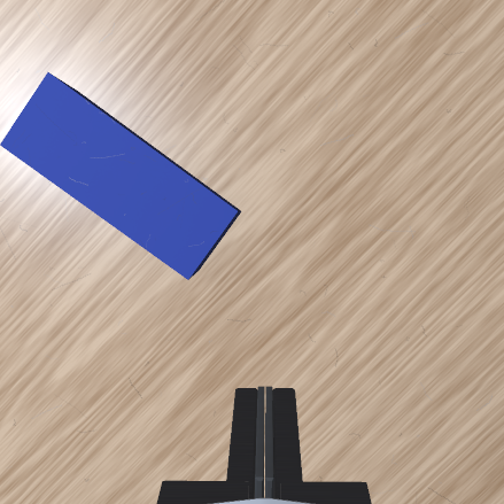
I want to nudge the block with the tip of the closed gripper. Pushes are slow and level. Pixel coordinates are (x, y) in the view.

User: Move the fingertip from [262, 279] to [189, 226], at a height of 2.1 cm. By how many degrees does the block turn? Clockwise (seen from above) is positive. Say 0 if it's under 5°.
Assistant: 0
